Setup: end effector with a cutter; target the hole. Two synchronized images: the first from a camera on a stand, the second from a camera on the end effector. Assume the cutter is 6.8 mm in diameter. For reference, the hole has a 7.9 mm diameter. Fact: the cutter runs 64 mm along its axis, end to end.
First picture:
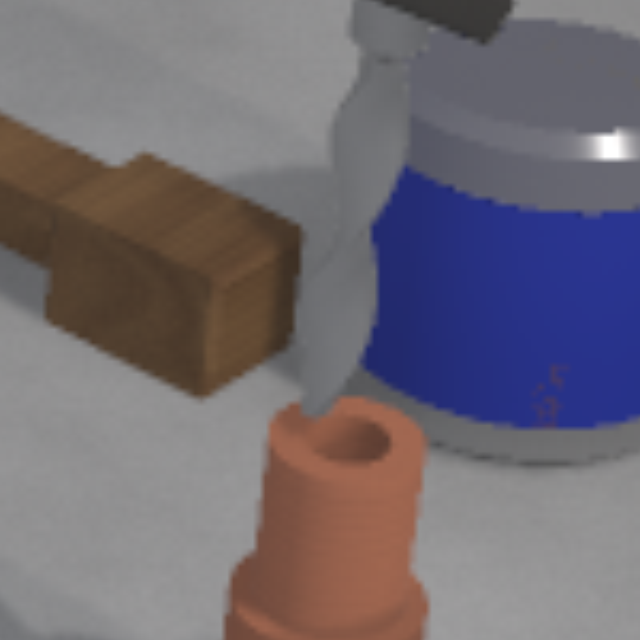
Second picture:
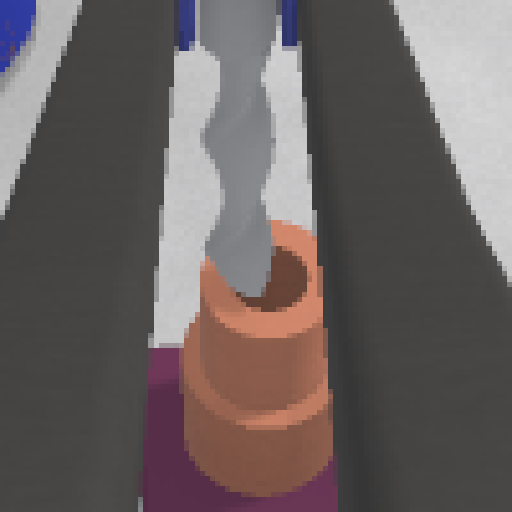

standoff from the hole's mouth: 2.5 mm
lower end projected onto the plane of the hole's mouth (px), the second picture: (237,287)
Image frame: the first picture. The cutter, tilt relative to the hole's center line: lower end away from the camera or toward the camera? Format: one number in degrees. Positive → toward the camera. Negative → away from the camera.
+4
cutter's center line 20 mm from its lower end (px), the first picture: (356,203)
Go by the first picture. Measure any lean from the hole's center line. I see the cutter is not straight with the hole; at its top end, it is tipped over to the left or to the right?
It is tipped to the right.
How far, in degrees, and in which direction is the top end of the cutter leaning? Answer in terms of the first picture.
3° to the right
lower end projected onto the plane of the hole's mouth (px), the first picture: (316,424)
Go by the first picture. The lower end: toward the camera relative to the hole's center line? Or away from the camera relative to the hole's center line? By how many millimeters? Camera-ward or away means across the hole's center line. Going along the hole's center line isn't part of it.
1.8 mm away
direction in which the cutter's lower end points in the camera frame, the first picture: [-0.08, 0.88, 0.47]
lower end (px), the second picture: (238,274)
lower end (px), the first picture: (319,400)
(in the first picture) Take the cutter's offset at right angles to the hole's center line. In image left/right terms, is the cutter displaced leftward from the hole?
Yes
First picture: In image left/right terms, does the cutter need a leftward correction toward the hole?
No
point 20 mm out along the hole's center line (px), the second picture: (274,171)
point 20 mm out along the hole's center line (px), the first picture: (370,247)
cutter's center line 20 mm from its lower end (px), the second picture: (237,150)
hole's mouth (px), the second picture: (269,278)
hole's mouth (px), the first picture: (347,439)
